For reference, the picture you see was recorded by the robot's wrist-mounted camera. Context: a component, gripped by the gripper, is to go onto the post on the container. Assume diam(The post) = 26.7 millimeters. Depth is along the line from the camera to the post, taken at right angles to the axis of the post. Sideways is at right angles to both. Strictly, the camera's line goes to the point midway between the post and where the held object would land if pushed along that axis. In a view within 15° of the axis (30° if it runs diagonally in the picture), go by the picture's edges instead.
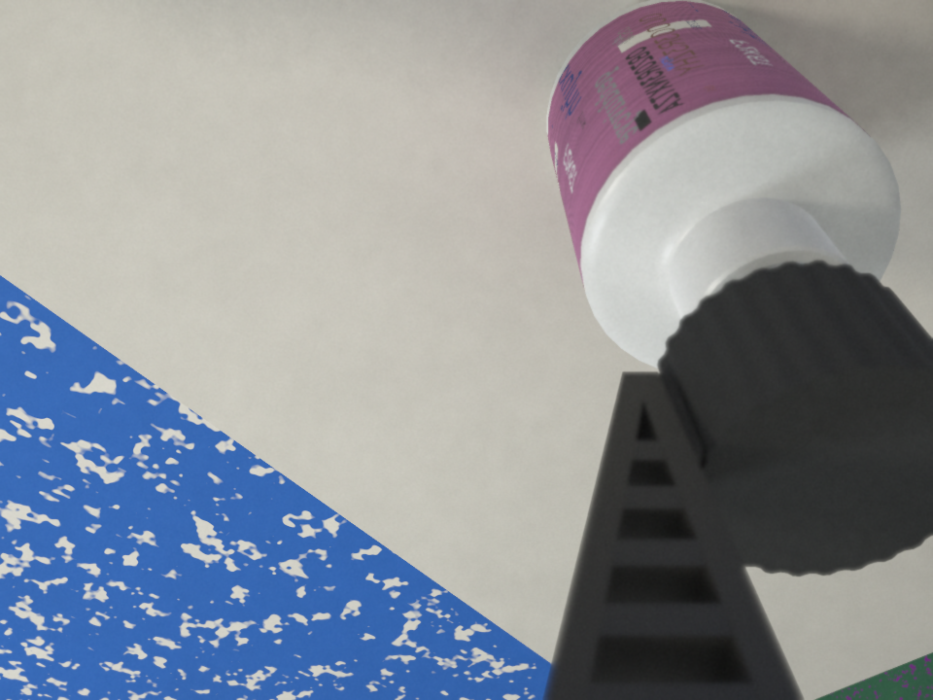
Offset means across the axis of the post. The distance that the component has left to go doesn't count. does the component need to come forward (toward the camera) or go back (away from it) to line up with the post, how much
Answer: back, 5 mm

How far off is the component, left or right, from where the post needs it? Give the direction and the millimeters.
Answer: 3 mm left

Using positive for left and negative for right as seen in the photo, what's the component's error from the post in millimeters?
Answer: +3 mm

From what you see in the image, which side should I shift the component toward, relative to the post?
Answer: The right
